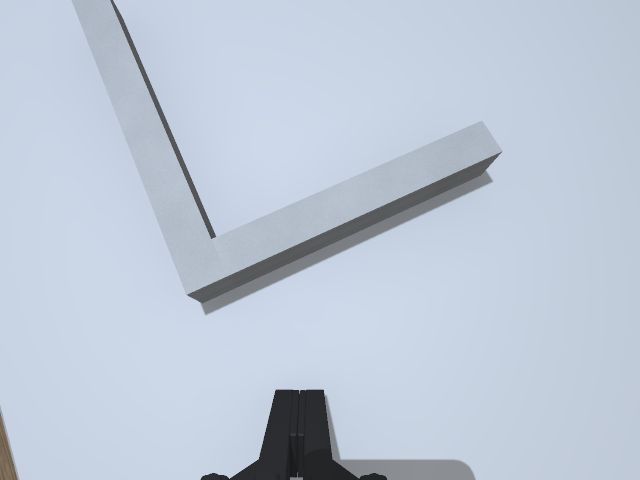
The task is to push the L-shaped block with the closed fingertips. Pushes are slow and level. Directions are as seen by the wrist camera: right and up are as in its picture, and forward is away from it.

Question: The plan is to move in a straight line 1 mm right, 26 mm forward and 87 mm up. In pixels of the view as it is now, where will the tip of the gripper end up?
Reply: (304, 192)

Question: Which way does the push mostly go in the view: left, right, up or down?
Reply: up

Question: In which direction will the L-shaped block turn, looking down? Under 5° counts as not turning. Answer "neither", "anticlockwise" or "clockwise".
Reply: anticlockwise
